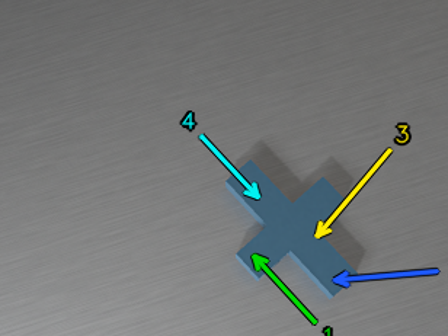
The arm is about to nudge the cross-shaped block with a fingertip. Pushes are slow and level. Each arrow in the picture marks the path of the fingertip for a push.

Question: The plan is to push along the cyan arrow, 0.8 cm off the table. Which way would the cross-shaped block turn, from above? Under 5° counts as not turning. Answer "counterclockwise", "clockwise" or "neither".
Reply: neither
